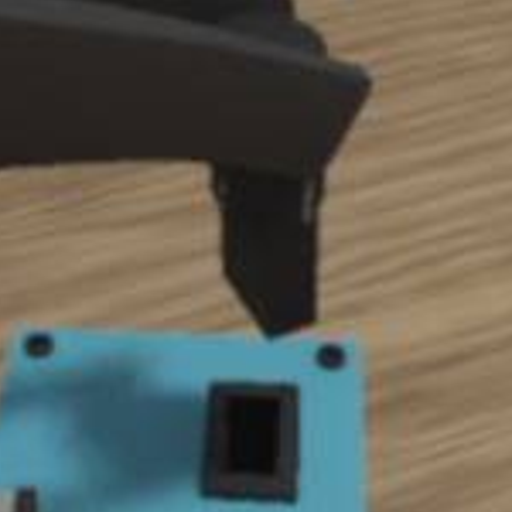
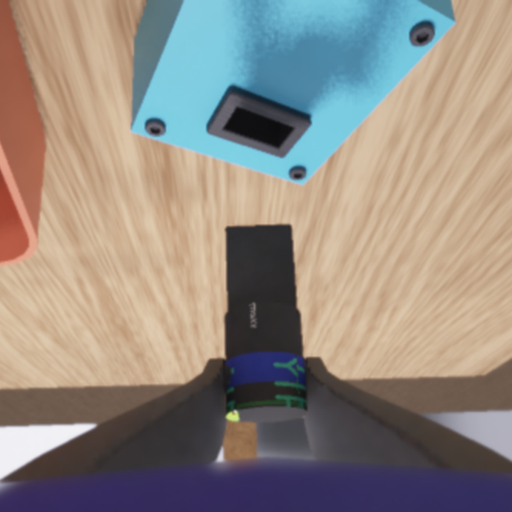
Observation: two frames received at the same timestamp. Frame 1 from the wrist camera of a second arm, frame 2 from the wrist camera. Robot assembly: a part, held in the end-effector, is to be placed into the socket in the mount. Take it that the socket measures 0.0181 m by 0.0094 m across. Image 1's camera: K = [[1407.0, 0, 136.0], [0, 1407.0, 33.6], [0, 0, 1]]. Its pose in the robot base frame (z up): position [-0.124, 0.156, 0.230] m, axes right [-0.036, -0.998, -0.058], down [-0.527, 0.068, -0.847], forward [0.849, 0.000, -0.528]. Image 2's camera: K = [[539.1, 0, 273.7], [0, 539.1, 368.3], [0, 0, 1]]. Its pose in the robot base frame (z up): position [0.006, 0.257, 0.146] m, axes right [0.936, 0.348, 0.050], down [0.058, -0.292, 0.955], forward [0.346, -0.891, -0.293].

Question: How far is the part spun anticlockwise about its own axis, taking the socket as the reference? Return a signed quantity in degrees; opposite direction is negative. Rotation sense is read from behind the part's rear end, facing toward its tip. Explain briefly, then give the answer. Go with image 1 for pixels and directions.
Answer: Across its tip, its midline runs from (245, 308) to (291, 293)
Matched to the socket, that would run from (242, 300) to (294, 301)
So it's rolled about 28° anticlockwise
Answer: 28

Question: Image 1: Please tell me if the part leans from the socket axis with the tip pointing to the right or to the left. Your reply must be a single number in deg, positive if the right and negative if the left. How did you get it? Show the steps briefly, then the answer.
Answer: Tip at (268, 300)
20 mm back along its center line: (267, 206)
If it were straight, that would be at (267, 206)
The difference has a component of 0.0 px to the left
At about 6.36 px/mm, that's 0.0 / 6.36 = 0.0 mm
Its rear end leans asin(0.0 / 20) = 0° that way
Answer: 0

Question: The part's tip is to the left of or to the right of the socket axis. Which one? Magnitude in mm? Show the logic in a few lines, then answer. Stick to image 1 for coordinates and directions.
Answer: Tip at (268, 300), socket at (251, 433)
Gap along the axis ≈ 31.5 mm
Pushed straight in, it lands at (269, 433)
Its miss has a component of 18.1 px to the right
Scale that way ≈ 5.66 px/mm
Offset = 18.1 / 5.66 = 3.2 mm
Answer: Right, 3.2 mm
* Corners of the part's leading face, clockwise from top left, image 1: (223, 277), (268, 263), (314, 325), (267, 341)
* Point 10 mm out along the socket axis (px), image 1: (250, 393)
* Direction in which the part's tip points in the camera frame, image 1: [0.06, 0.85, 0.53]
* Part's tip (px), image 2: (258, 233)
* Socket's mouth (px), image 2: (259, 129)
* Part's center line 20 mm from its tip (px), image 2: (261, 301)
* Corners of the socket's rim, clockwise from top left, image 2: (237, 107), (295, 128), (278, 148), (222, 129)
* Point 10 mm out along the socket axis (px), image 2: (260, 158)
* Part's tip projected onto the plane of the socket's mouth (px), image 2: (254, 136)

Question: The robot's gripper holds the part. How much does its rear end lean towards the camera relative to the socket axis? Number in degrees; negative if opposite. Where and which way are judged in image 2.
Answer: 0
